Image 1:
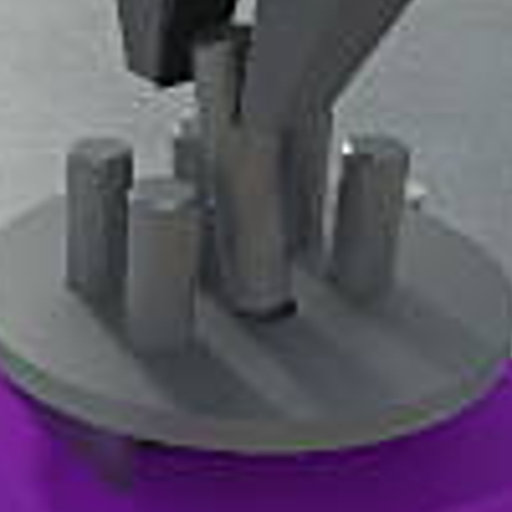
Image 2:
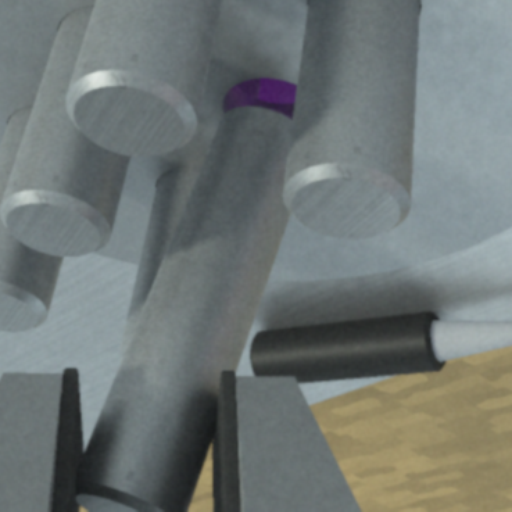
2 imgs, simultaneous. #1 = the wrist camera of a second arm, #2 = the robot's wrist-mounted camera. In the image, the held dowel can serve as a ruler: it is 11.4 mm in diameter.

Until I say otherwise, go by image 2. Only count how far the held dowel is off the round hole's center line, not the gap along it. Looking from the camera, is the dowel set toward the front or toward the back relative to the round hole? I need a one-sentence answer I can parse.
It is set toward the back.
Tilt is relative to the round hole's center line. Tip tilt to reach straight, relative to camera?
4° away from the camera.
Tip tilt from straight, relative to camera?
4° toward the camera.
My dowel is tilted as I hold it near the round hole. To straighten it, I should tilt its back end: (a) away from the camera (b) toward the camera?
b
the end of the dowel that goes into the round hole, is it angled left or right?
right
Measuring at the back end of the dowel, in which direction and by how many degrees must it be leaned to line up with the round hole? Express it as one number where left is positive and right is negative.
-10°
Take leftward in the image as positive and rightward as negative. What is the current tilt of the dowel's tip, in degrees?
-10°
